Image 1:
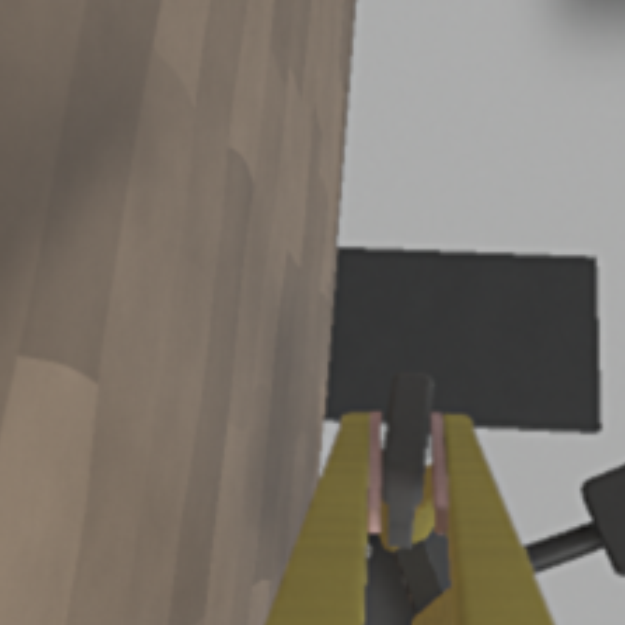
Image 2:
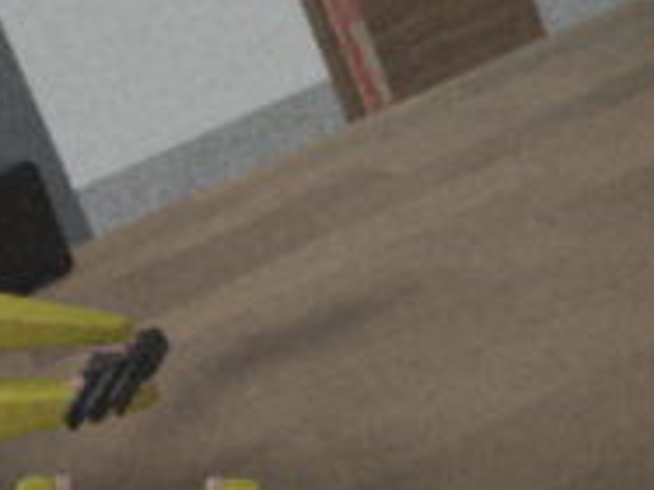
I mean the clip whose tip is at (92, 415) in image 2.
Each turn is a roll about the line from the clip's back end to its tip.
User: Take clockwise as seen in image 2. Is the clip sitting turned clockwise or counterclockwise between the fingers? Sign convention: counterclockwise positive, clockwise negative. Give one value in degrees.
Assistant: +6.7
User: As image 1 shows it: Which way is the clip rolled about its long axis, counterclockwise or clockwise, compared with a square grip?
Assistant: Clockwise
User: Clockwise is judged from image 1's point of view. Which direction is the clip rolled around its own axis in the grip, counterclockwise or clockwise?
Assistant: Clockwise
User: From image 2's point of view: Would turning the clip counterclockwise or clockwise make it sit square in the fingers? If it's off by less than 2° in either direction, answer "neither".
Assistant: Clockwise
